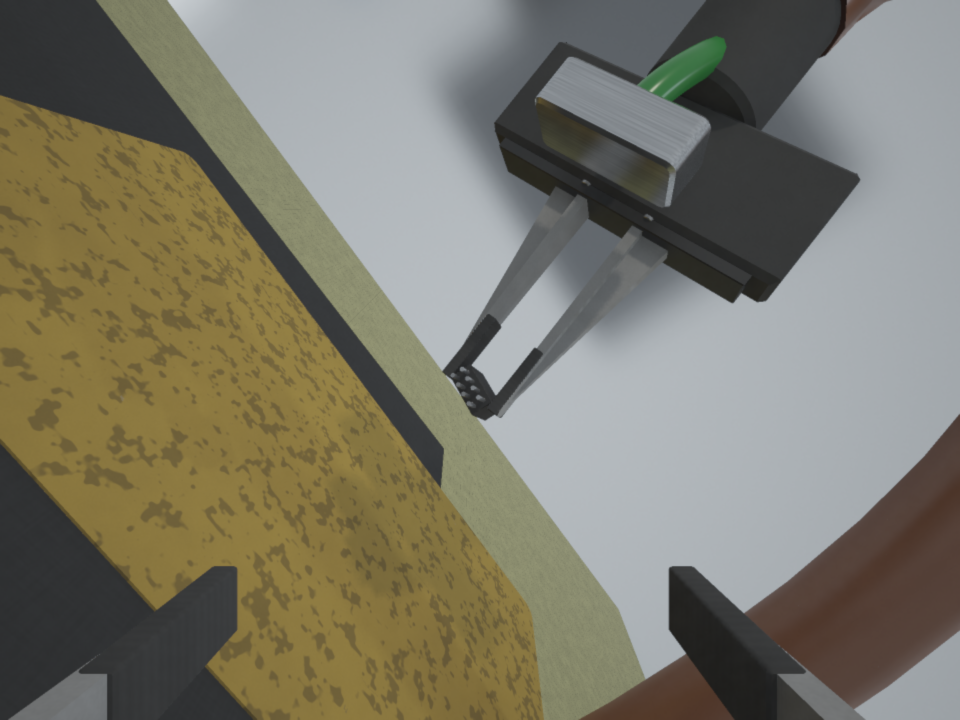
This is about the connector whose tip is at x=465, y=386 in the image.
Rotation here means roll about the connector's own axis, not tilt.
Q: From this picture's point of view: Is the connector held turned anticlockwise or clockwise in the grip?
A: clockwise
